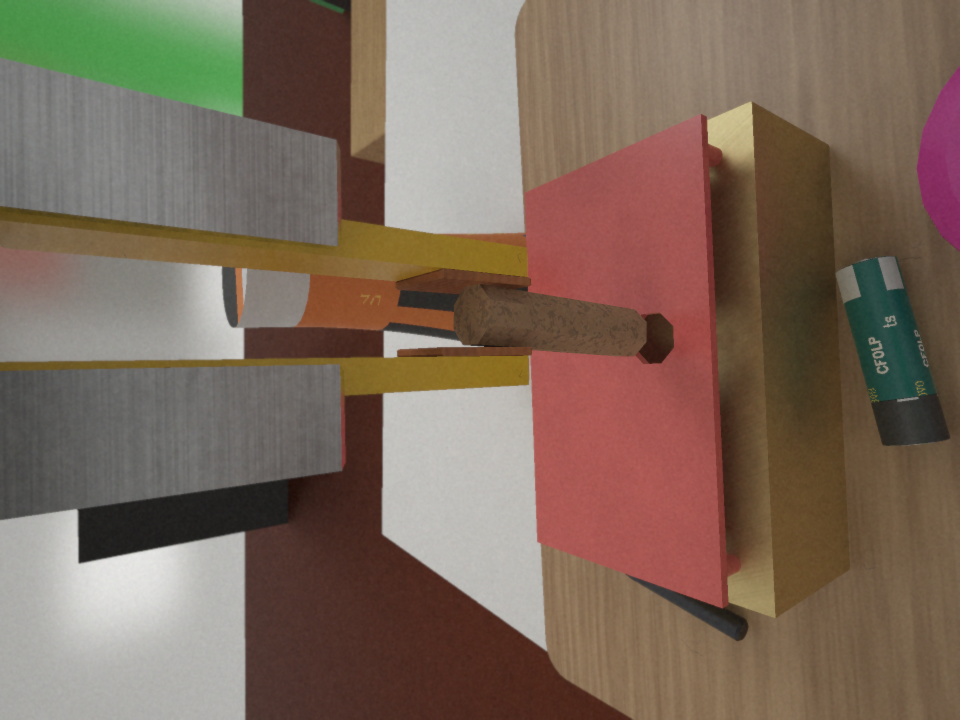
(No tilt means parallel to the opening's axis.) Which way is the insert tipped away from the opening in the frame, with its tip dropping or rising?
dropping

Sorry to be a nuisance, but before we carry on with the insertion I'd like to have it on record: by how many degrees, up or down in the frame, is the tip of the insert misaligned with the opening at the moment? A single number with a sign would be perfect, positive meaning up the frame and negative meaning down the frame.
-3°

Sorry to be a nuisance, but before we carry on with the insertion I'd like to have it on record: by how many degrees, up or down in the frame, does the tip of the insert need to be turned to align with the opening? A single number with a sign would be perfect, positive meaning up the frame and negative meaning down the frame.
+3°

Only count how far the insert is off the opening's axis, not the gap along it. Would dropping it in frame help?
Yes

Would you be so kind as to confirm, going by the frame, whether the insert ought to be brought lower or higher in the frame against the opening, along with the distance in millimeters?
Lower, 1.2 mm

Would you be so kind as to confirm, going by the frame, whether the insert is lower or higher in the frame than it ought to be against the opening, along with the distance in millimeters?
Higher, 1.2 mm

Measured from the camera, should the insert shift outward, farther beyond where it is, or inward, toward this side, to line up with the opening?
Outward

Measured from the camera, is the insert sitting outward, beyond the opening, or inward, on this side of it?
Inward
